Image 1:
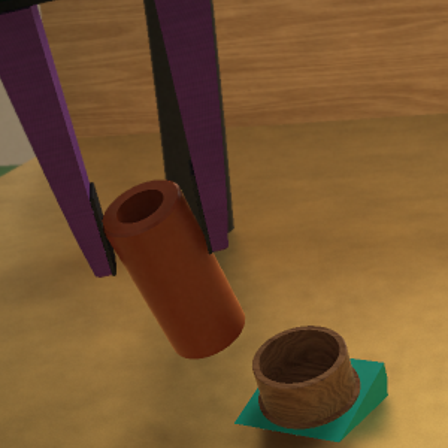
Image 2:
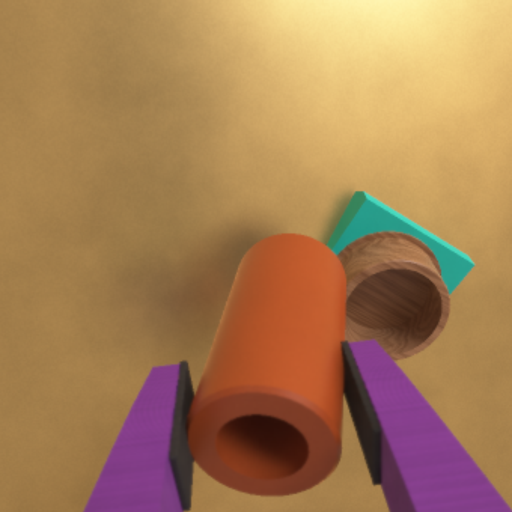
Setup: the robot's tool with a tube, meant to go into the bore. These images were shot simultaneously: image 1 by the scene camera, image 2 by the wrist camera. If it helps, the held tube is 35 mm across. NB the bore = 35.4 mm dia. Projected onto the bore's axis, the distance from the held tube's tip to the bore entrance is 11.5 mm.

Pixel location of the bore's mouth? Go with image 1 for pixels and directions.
(298, 355)
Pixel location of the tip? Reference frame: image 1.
(208, 329)
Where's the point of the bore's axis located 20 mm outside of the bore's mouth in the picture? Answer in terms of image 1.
(288, 319)
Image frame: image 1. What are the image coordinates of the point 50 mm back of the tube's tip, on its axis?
(161, 245)
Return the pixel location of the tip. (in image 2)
(291, 283)
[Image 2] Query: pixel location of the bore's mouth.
(392, 314)
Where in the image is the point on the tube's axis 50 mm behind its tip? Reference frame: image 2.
(273, 386)
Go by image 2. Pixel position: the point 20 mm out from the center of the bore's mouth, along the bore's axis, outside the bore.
(403, 344)
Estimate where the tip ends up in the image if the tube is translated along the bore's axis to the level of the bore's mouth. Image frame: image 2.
(290, 268)
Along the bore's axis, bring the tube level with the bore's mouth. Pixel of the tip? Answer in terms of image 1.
(215, 349)
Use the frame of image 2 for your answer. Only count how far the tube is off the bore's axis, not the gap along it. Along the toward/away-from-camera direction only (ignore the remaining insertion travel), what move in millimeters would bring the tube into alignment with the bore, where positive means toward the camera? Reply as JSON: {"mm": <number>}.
{"mm": -27}
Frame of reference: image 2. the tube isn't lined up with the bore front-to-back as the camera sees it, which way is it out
forward, toward the camera
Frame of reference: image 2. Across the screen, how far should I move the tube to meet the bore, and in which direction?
31 mm to the right
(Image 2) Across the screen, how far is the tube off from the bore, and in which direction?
31 mm to the left
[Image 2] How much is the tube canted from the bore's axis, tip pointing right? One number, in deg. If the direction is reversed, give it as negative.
8.0
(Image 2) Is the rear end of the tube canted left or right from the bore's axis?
Left
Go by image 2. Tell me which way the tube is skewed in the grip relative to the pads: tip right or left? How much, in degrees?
Right, 11.7 degrees
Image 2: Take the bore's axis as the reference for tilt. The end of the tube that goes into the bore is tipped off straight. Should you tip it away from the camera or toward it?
away
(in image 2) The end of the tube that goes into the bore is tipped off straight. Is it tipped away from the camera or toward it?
toward
